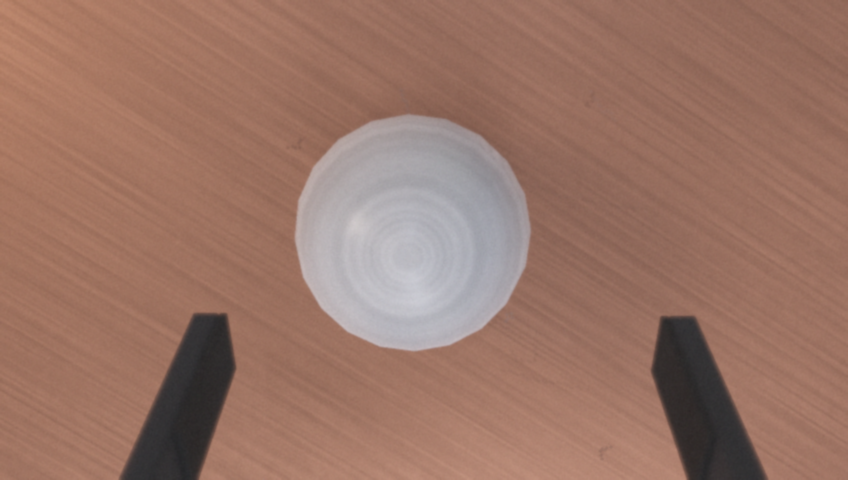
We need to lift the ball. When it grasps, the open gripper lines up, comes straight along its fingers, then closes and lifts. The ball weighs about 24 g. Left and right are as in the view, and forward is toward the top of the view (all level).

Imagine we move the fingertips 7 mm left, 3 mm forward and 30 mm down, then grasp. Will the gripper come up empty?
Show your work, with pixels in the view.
Open fingertips: (234, 274) and (573, 276)
Their height above the table: 24 mm
Way in: clear.
The fingers overlap it by 16 mm from their tips.
Width at the pads: 40 mm
Once gripped, the pads press on it about 15° from head-on.
Weight: about 24 g
Center of mass: (412, 232)
The pads can hold that.
Answer: No

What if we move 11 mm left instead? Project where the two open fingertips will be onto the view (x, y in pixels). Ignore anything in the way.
(156, 340) and (577, 343)

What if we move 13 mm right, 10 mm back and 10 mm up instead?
(310, 431) and (767, 435)

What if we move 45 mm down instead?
(289, 271) and (597, 272)

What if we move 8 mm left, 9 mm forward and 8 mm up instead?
(156, 293) and (615, 296)
